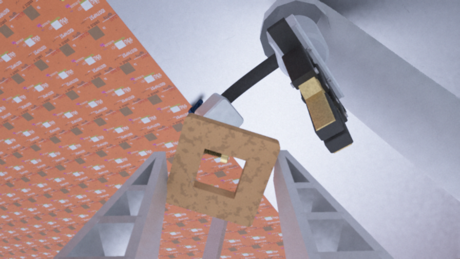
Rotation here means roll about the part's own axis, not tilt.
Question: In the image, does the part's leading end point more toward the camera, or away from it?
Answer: away
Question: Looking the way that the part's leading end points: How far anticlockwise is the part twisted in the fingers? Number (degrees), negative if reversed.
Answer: -17
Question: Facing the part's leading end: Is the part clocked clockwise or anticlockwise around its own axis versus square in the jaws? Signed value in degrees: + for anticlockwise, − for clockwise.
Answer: 17
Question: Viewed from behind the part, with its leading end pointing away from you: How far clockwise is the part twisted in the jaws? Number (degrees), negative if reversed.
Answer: 17
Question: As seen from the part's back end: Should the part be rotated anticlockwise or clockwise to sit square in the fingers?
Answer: anticlockwise
